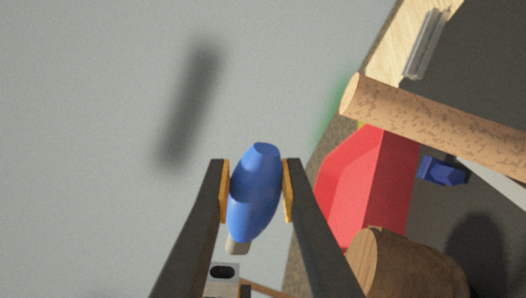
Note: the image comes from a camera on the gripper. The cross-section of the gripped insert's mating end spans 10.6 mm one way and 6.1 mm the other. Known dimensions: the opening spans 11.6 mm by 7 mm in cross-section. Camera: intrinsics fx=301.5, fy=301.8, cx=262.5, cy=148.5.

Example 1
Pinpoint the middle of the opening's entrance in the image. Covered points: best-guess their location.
[222, 272]
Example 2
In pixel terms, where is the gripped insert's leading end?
[236, 249]
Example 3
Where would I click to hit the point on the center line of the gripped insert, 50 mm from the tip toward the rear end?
[265, 151]
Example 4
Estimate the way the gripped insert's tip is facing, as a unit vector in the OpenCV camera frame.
[-0.25, 0.85, 0.46]
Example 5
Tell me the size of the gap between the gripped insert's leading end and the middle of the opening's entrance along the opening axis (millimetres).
14.0 mm
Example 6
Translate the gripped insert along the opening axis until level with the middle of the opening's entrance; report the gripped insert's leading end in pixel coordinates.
[234, 271]
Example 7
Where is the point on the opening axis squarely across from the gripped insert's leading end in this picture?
[224, 250]
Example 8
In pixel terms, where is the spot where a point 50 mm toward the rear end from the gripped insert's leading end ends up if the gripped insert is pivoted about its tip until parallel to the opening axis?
[247, 150]
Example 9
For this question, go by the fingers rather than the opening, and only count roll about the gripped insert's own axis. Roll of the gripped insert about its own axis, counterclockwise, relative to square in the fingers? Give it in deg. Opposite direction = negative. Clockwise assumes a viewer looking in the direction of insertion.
11
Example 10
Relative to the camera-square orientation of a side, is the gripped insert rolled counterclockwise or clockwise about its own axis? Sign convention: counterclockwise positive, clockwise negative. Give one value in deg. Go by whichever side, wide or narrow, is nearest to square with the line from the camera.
21
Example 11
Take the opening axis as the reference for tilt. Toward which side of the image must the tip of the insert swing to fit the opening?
Right
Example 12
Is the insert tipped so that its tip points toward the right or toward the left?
Its tip points toward the left.
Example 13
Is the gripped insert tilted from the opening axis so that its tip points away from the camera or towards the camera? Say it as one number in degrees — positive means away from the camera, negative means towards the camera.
-1
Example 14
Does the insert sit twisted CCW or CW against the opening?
It sits twisted 11° CCW.
